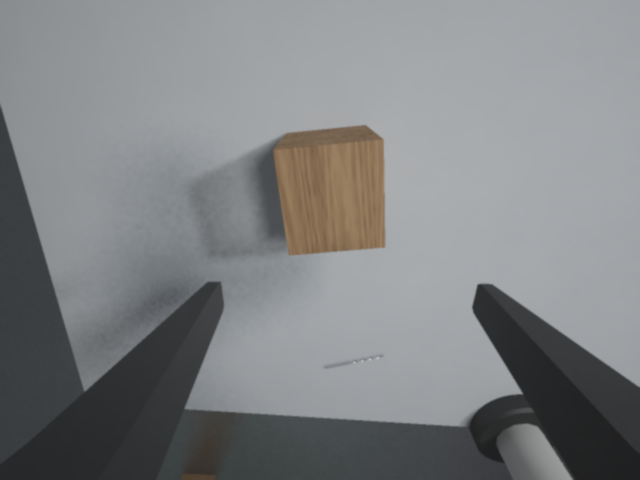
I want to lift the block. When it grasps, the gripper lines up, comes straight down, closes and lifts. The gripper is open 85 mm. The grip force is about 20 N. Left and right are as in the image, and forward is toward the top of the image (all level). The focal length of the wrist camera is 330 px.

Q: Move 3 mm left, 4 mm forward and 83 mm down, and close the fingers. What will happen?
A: The fingers miss it, and close on air.

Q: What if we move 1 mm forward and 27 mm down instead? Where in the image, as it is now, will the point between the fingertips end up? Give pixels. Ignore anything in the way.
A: [343, 254]

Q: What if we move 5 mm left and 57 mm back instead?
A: [332, 411]

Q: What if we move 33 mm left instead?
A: [251, 294]

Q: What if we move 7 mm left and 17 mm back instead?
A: [326, 334]
